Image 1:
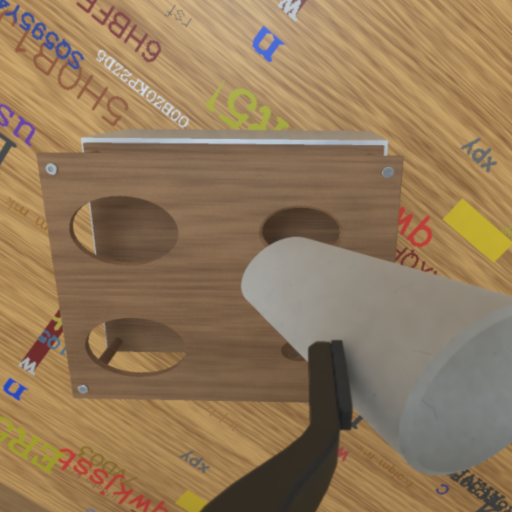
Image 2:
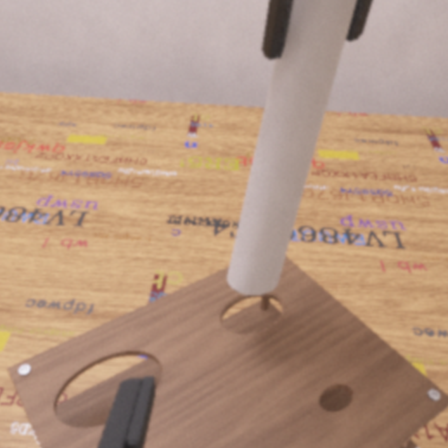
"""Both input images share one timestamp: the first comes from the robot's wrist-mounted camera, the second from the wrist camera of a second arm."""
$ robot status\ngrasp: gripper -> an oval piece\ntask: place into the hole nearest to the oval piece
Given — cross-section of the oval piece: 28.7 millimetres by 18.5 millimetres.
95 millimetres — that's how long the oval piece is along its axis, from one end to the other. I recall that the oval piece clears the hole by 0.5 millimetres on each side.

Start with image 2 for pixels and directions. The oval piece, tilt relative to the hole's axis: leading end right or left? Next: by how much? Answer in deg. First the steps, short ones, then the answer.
Leading end at (252, 281)
50 mm back along its center line: (286, 146)
If it were straight, that would be at (267, 162)
The difference has a component of 16.5 px right
At about 3.2 px/mm, that's 16.5 / 3.2 = 5.2 mm
Its rear end leans asin(5.2 / 50) = 6° that way, so its leading end points left
=> 6° left

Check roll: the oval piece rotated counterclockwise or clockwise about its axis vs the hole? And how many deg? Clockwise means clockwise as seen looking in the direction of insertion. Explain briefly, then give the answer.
Across its leading end, its midline runs from (232, 274) to (273, 288)
Matched to the hole, that would run from (239, 271) to (267, 290)
So it's rolled about 31° counterclockwise
=> 31° counterclockwise

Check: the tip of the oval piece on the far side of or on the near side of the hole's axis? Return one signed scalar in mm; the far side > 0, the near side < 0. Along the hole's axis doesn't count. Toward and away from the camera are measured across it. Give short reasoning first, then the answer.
Image 2: leading end at (252, 281), hole at (253, 311)
Image 1: leading end at (280, 270), hole at (301, 233)
Let g be the gap along the axis, d the offset away from image 2's camera, and s the offset to the right in image 2
s ≈ -1.8 mm
In image 2 it looks 11.3 mm out along the axis: 0.66 g + 0.75 d + 0.01 s = 11.3
In image 1 it looks 11.7 mm out along the axis: 0.28 g - 0.67 d + 0.69 s = 11.7
Solving: g = 26.5 mm, d = -8.2 mm
=> -8.2

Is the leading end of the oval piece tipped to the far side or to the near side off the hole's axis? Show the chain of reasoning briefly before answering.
If it were straight, the oval piece would be seen about 45° from end-on
It's seen about 66° from end-on
Its rear end leans 66 - 45 = 21° to the far side, so its leading end points to the near side
=> near side

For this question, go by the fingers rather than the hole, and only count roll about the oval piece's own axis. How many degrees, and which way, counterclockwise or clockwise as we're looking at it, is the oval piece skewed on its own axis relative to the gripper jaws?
33 degrees counterclockwise

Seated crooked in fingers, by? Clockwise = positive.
-33°

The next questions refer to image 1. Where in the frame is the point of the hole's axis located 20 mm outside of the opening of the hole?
(301, 250)

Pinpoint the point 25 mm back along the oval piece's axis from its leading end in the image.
(306, 285)

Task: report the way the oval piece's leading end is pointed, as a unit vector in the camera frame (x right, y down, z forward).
[-0.30, -0.10, 0.95]

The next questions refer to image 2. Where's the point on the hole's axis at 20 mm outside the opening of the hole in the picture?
(257, 278)

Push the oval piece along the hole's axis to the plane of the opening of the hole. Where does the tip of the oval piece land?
(246, 325)

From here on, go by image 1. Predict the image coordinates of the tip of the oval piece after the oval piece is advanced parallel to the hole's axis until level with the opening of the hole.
(282, 245)

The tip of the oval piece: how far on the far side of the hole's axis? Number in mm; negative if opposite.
+4.9

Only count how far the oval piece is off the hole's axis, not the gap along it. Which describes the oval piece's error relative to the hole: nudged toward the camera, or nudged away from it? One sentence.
It's nudged away from the camera.
